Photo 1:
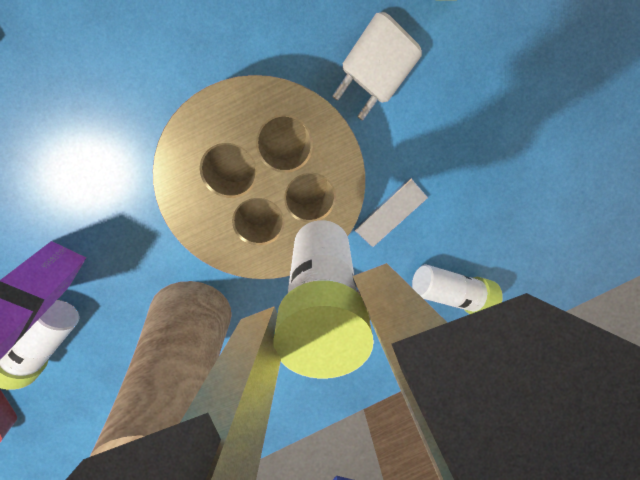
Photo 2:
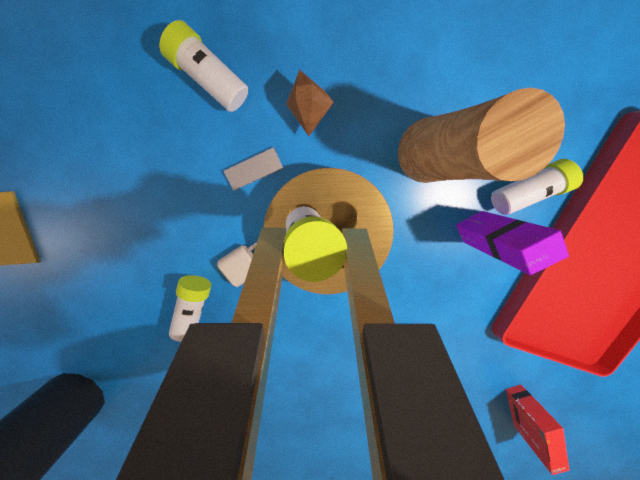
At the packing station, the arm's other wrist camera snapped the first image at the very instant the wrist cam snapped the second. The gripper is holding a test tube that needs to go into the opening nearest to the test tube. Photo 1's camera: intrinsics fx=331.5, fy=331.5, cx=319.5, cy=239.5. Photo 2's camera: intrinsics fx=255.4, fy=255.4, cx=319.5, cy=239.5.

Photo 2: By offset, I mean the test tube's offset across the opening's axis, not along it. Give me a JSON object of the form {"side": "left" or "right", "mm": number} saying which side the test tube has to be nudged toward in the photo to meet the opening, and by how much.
{"side": "left", "mm": 2.2}
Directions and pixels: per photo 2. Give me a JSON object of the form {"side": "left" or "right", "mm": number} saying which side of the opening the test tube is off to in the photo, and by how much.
{"side": "right", "mm": 2.2}
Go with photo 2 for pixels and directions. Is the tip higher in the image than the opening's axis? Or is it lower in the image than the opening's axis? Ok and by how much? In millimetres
Higher, 5.9 mm
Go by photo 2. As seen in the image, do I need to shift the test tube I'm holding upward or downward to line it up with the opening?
downward
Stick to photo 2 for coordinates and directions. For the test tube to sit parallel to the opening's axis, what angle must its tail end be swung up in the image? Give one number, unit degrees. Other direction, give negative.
1
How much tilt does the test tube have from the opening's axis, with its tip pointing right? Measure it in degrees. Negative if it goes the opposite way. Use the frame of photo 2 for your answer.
-8
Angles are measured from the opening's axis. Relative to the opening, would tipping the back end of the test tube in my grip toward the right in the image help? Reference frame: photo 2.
No
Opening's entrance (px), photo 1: (310, 198)
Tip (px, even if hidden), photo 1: (321, 243)
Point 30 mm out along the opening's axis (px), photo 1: (317, 218)
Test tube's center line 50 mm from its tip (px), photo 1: (322, 316)
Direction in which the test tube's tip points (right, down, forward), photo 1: [0.00, -0.48, 0.88]
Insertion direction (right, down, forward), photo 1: [-0.14, -0.44, 0.89]
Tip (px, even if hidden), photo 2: (303, 224)
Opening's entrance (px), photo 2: (303, 219)
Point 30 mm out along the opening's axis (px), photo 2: (301, 227)
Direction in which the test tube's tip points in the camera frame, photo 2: [-0.16, -0.27, 0.95]
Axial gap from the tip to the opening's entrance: 46.4 mm
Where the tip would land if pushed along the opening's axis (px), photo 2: (305, 213)
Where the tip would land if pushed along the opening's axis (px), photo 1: (310, 208)
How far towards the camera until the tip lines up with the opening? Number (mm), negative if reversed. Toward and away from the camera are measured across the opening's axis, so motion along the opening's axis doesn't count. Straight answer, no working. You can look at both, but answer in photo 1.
6.1
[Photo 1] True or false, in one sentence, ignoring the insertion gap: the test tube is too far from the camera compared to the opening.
True, it is too far from the camera.
